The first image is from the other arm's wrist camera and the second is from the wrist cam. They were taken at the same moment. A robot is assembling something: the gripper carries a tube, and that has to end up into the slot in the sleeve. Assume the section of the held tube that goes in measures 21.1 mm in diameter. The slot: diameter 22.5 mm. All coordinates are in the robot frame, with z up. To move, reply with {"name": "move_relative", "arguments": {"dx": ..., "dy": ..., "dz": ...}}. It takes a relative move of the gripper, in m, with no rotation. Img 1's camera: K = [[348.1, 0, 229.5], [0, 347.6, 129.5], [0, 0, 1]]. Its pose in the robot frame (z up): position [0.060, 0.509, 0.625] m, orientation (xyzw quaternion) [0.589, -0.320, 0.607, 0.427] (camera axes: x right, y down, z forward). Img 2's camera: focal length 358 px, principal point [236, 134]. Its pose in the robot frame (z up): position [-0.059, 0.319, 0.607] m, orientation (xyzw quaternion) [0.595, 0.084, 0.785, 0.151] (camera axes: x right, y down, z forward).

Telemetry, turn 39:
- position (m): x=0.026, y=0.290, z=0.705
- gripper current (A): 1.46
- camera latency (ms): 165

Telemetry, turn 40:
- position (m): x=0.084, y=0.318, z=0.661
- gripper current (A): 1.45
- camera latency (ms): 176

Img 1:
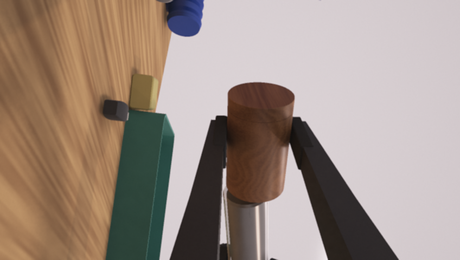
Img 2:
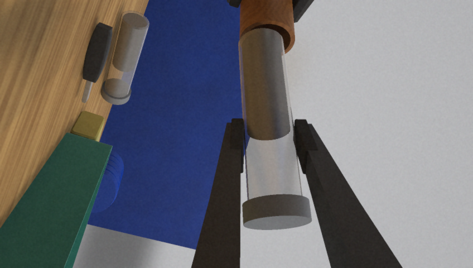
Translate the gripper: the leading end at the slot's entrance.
{"name": "move_relative", "arguments": {"dx": 0.003, "dy": 0.002, "dz": 0.004}}

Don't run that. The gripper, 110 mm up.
{"name": "move_relative", "arguments": {"dx": 0.000, "dy": 0.000, "dz": 0.110}}

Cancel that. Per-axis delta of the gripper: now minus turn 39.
x=0.058, y=0.028, z=-0.044
